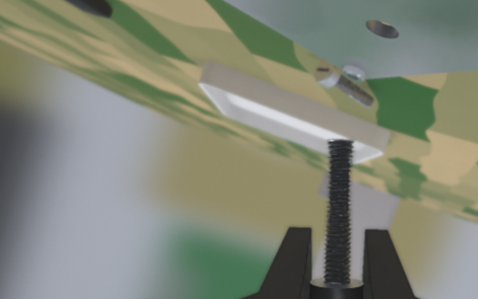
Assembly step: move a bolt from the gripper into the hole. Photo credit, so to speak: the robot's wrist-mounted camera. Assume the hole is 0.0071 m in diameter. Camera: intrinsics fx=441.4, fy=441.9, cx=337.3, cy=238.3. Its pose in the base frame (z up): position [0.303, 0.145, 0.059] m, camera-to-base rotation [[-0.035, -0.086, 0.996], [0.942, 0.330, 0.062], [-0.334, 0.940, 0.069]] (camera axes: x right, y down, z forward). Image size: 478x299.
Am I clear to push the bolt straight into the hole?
Not yet. Swing the bolt's back end 18° left and 2° towards the camera, pivoting on its tip. Move the bolt 0.05 cm right. Then push it straight in.
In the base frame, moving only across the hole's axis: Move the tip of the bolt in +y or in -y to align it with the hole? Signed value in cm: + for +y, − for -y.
0.05
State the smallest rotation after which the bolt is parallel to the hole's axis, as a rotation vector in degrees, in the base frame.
[18, -2, 0]
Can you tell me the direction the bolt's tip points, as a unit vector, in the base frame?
[-0.03, -0.31, -0.95]
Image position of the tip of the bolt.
(340, 140)
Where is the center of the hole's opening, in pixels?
(382, 29)
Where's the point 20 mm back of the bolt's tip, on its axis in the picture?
(338, 237)
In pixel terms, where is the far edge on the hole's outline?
(379, 36)
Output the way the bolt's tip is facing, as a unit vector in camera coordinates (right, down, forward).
[0.03, -0.99, -0.12]
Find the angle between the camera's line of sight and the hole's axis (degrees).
68
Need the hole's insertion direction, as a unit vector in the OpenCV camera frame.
[0.33, -0.94, -0.07]
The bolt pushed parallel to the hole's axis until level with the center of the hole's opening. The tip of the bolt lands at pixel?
(379, 28)
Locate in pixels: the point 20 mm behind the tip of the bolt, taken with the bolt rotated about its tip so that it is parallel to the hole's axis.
(308, 232)
